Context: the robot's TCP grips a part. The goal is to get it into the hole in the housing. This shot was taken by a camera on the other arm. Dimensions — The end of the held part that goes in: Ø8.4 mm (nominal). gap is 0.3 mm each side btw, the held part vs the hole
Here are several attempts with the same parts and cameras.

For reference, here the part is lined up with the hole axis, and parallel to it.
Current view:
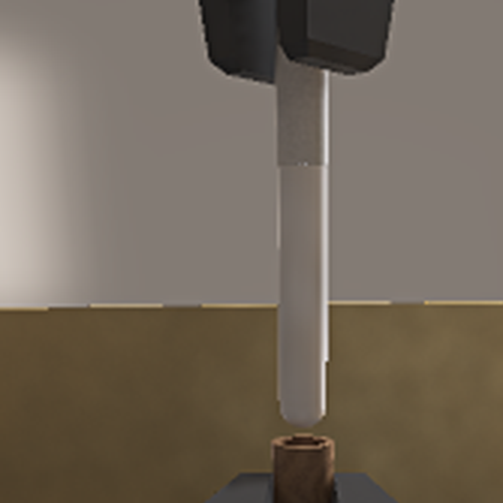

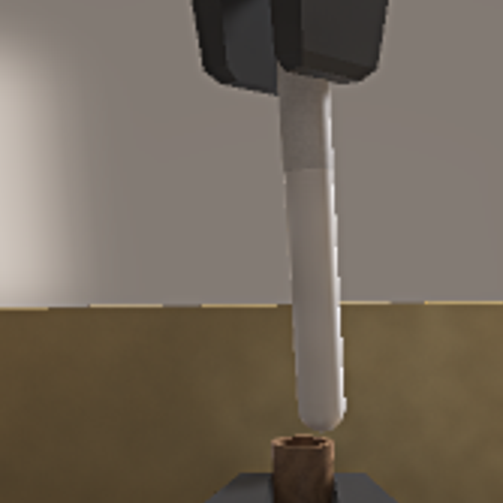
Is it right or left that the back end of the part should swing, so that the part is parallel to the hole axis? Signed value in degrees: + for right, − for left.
3
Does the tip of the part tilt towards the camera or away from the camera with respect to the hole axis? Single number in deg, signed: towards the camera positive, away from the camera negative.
3

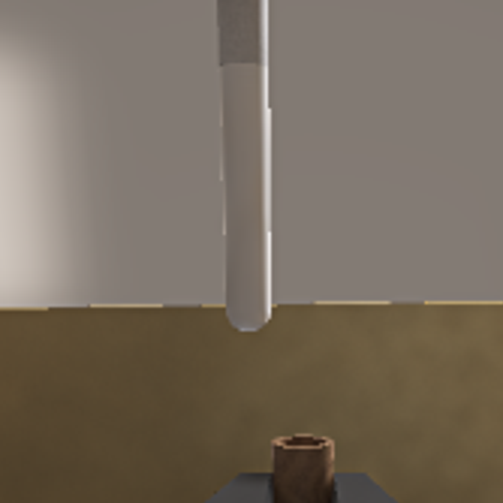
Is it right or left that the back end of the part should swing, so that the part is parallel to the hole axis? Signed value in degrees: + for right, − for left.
0
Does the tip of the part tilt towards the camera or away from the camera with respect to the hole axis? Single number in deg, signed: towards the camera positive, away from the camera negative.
0

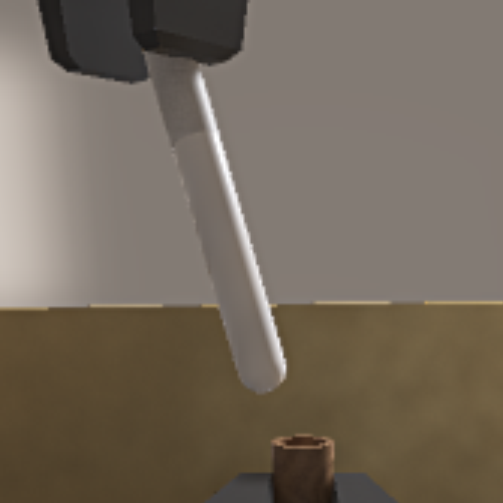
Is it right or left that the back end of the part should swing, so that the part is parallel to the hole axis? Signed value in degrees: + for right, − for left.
16
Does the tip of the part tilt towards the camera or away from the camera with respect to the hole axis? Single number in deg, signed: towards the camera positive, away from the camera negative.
15

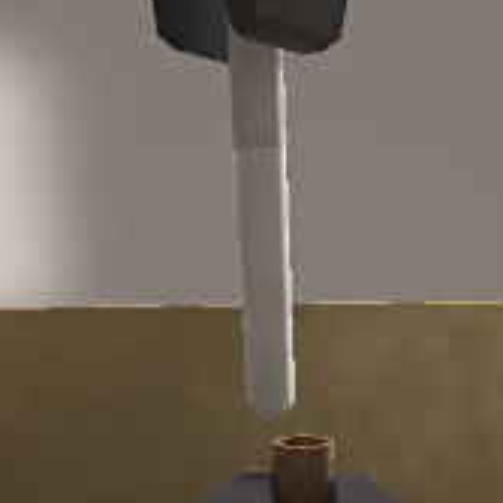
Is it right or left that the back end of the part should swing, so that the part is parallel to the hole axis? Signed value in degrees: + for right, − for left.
2
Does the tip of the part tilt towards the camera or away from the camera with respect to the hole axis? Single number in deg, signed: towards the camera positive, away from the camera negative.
-2

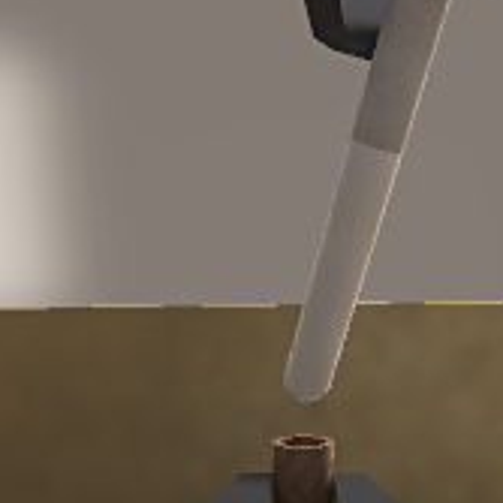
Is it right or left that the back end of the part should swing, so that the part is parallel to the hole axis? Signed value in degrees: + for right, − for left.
-15
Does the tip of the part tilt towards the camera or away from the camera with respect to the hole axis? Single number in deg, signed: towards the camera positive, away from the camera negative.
-15

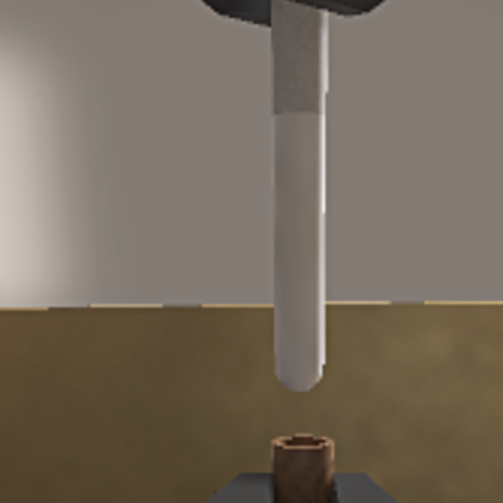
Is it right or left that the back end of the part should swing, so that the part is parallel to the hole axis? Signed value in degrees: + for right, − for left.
0
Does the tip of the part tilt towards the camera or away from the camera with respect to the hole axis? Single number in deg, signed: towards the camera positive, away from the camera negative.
-3
